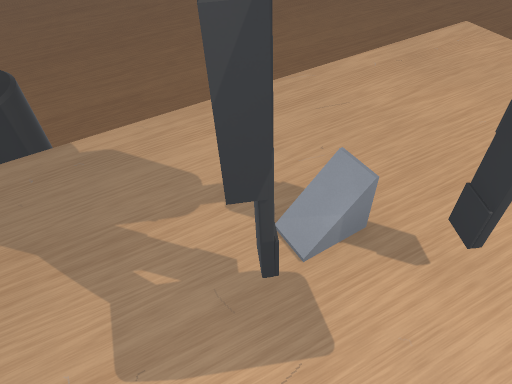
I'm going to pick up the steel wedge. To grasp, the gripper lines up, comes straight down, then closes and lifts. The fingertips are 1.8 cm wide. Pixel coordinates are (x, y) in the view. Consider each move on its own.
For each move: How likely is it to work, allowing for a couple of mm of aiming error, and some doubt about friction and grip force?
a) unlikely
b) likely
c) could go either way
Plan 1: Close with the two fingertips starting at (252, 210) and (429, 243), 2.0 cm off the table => a
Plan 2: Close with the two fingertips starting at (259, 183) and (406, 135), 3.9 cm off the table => a
